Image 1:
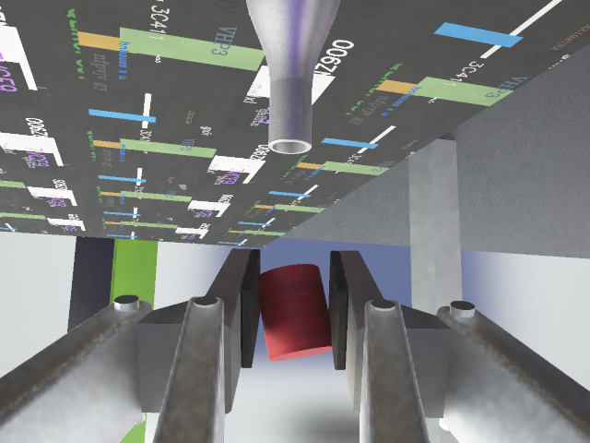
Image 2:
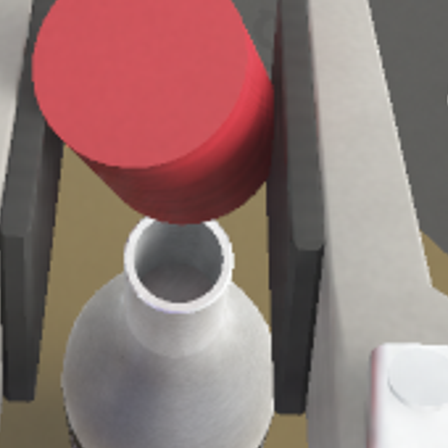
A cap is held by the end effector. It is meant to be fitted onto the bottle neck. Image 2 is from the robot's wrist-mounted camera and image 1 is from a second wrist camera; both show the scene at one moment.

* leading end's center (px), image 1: (287, 273)
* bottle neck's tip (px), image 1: (289, 147)
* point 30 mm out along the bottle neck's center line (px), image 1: (287, 257)
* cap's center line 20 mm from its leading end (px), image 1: (301, 350)
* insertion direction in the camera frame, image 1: [0.02, -0.98, 0.20]
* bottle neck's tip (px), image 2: (178, 258)
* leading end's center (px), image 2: (187, 129)
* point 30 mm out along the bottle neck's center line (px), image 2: (185, 155)
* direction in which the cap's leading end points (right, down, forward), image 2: [0.21, 0.40, 0.89]
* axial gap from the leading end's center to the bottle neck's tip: 34.2 mm
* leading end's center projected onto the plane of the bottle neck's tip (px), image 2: (179, 250)
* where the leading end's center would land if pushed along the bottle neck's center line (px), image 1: (289, 148)

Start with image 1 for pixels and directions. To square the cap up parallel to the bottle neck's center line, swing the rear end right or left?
left

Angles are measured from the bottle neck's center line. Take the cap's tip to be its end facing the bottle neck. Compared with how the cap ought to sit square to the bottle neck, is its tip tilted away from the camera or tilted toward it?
Away from the camera

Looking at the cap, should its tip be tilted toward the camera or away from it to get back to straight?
toward

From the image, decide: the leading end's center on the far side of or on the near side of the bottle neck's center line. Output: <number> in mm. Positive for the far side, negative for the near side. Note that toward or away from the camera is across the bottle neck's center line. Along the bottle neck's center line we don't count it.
0.8
